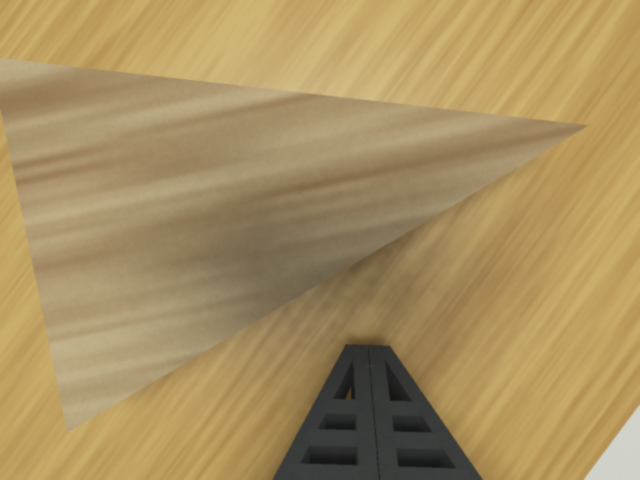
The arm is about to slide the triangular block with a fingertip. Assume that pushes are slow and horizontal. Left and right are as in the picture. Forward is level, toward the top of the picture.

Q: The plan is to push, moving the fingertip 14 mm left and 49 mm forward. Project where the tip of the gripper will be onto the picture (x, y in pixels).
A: (300, 133)

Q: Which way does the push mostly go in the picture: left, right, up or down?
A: up

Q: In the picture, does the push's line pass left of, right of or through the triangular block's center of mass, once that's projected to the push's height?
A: Right of it

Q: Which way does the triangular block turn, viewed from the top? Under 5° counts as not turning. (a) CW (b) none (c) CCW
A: c
